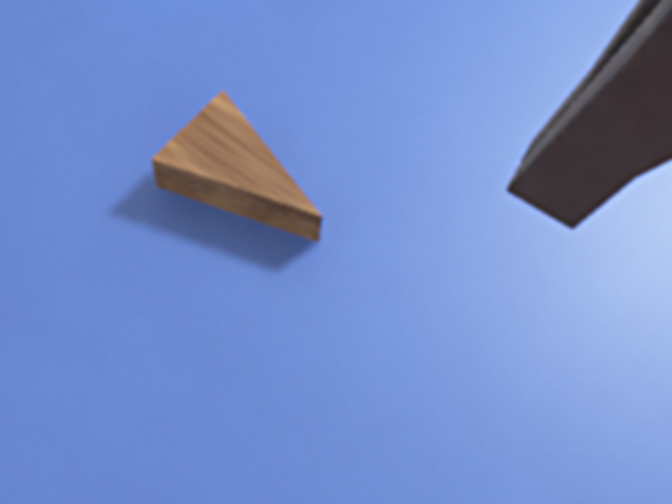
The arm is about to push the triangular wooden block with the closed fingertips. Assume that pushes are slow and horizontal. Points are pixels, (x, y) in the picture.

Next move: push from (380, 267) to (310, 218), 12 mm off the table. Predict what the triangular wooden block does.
It slides along with almost no turn.
